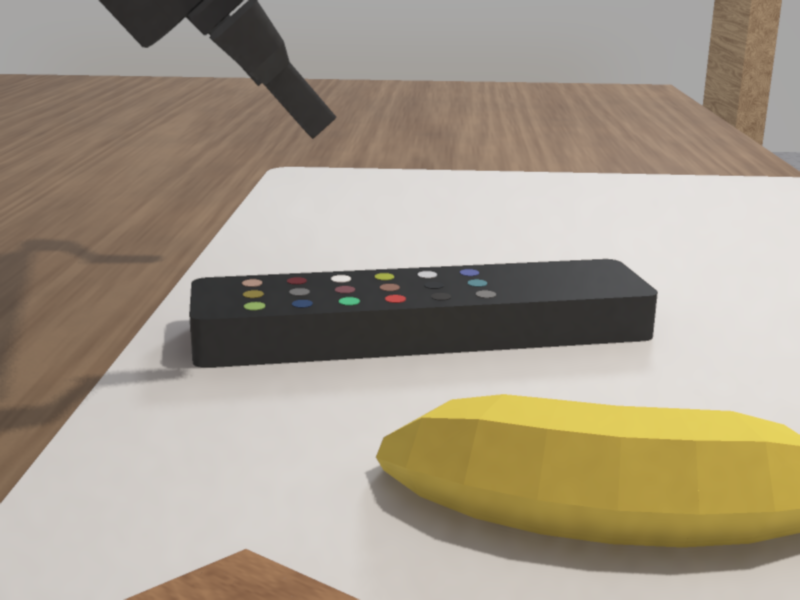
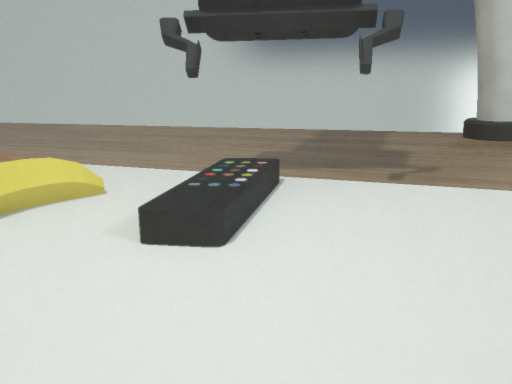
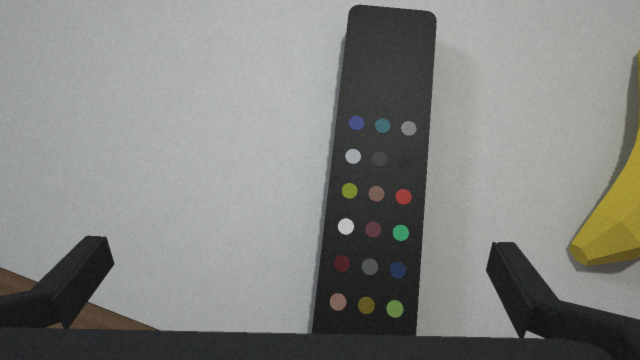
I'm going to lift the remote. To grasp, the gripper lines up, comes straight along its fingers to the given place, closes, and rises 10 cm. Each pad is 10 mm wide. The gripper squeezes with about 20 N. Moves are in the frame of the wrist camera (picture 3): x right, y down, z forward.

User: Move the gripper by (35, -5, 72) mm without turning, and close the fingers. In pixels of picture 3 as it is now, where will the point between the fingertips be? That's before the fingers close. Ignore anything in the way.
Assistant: (383, 214)

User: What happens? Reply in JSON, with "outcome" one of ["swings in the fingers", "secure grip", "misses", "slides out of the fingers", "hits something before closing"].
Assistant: {"outcome": "secure grip"}

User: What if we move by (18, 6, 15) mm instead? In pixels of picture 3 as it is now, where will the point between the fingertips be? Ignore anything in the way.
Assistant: (355, 262)

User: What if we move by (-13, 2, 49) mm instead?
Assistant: (272, 237)

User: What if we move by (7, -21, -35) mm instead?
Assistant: (321, 177)
